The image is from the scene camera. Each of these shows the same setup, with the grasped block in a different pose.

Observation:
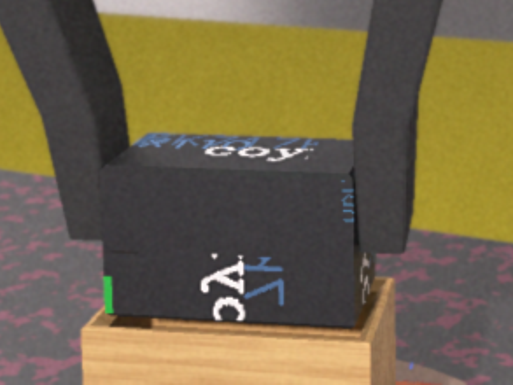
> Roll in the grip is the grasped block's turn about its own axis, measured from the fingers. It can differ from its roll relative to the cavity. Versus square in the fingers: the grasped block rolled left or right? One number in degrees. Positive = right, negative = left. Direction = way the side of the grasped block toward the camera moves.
0
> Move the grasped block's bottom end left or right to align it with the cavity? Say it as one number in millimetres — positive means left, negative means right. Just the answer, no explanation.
0.0
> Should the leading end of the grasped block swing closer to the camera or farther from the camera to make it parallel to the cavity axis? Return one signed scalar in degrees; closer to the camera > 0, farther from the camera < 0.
0
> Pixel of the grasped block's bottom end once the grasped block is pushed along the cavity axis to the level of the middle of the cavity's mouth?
(245, 301)

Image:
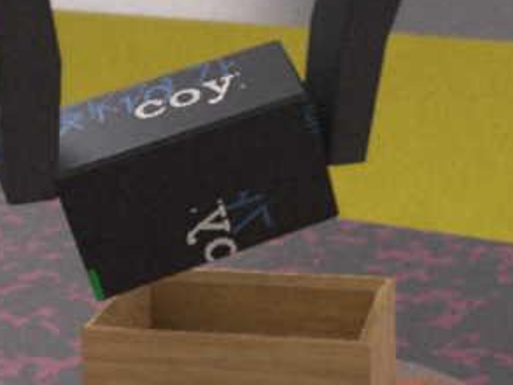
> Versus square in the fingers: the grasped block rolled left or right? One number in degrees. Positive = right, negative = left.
-8
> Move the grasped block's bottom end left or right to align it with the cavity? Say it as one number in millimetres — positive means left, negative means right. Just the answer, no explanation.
-6.8
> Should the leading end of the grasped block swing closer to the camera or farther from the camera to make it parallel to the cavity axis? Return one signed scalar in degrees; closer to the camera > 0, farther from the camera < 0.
17
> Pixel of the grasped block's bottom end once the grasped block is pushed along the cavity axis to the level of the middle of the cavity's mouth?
(212, 290)

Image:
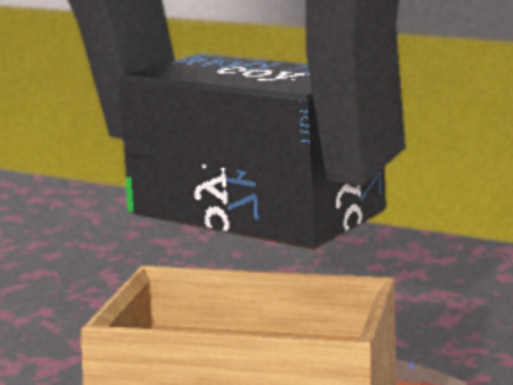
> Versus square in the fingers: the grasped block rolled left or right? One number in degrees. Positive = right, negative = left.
0
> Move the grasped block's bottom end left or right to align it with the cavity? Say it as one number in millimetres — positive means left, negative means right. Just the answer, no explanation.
2.7
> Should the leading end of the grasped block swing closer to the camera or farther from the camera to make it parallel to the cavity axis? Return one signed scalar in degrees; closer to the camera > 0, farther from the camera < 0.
0
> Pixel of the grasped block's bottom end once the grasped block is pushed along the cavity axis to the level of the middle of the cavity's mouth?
(257, 279)

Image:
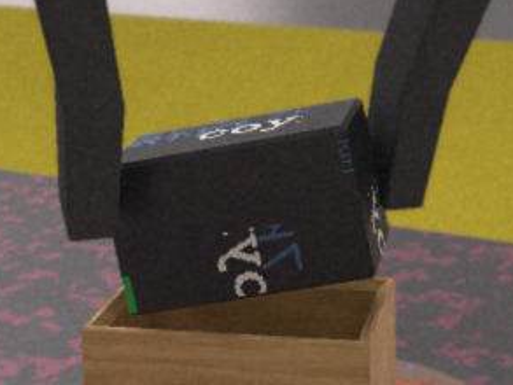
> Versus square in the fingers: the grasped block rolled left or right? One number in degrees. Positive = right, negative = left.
-29
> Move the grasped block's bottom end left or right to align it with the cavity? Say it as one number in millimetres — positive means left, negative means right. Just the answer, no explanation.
4.3
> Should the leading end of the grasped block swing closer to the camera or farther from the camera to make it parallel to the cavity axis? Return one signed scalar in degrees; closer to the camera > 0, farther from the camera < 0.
-3
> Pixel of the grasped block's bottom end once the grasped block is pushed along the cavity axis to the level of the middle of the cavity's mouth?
(266, 297)

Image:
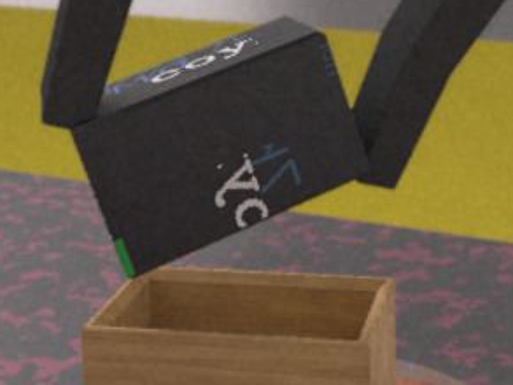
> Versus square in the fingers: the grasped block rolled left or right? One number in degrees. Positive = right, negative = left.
-1
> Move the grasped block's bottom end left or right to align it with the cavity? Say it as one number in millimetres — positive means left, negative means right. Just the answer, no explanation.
-0.7
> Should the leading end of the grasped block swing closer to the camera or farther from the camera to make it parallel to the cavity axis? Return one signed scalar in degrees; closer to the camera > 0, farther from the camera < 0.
2
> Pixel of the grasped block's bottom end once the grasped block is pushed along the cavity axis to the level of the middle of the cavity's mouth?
(242, 307)

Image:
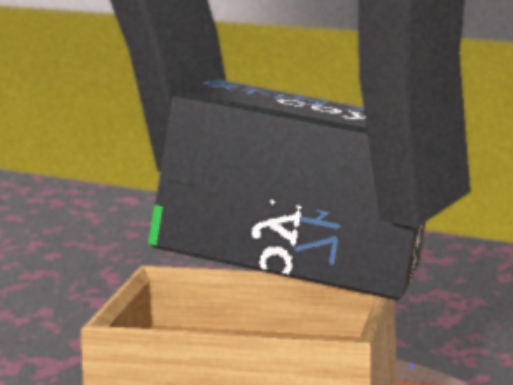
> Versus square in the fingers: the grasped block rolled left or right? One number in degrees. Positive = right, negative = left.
33
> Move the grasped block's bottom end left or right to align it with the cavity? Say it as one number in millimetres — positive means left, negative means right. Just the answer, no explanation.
8.8
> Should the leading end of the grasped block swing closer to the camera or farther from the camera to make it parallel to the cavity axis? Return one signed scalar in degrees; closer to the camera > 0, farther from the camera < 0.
-4
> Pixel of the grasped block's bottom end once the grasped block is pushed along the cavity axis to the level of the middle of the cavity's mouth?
(289, 310)

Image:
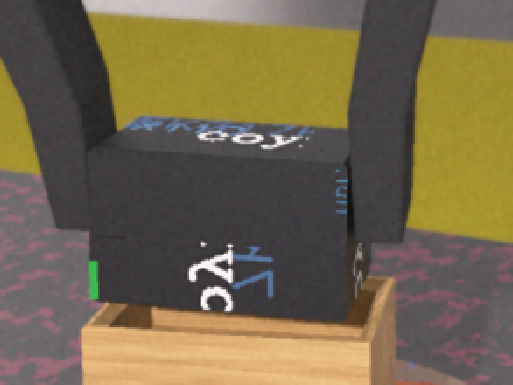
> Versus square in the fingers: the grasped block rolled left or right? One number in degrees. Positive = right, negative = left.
-1
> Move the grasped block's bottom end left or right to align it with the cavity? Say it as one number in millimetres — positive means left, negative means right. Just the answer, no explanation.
-2.0
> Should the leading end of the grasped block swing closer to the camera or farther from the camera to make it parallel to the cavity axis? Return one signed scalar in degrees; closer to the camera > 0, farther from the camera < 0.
0
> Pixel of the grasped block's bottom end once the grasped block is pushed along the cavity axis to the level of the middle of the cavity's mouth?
(236, 314)

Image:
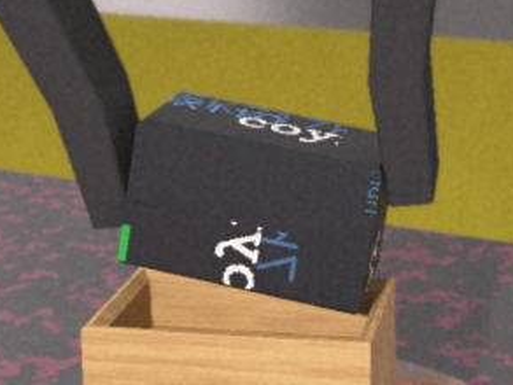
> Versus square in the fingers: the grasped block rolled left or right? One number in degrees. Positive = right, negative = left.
0
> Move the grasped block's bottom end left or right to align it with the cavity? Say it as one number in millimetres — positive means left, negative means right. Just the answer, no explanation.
1.5
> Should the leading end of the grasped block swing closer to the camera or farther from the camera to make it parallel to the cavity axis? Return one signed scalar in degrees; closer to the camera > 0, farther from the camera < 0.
2
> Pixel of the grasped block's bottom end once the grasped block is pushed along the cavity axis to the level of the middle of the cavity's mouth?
(252, 287)
